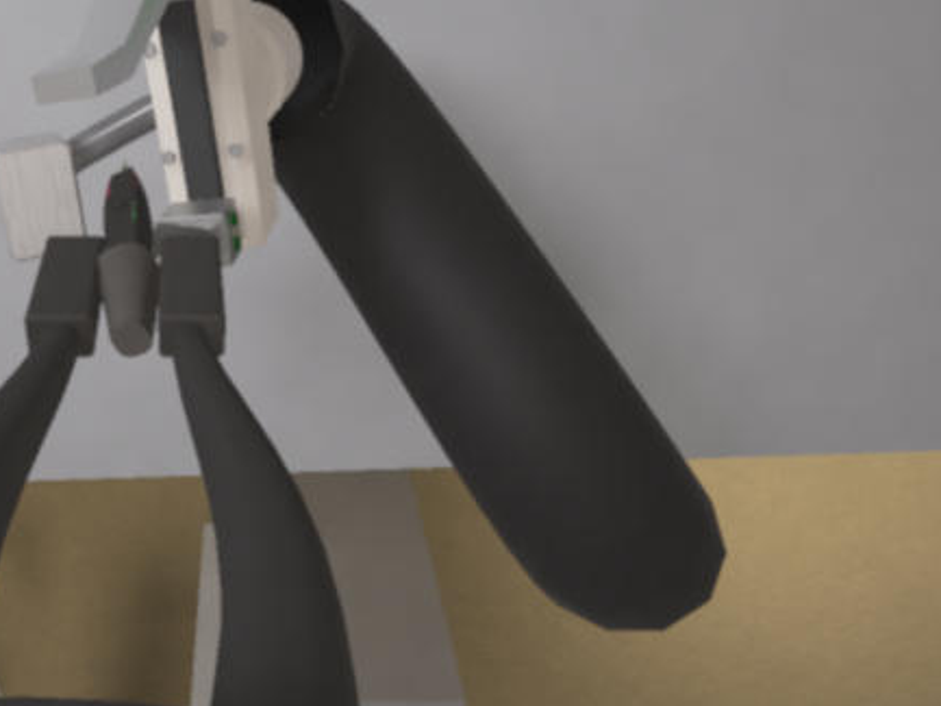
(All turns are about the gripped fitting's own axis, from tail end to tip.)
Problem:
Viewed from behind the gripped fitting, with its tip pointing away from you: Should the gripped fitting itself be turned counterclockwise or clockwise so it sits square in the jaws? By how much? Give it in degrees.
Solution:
clockwise, 25°

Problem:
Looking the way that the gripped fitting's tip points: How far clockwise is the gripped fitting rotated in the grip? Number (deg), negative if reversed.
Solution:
-25

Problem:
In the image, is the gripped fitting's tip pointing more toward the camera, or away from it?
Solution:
away

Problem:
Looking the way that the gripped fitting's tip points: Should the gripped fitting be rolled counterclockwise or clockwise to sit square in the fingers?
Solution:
clockwise
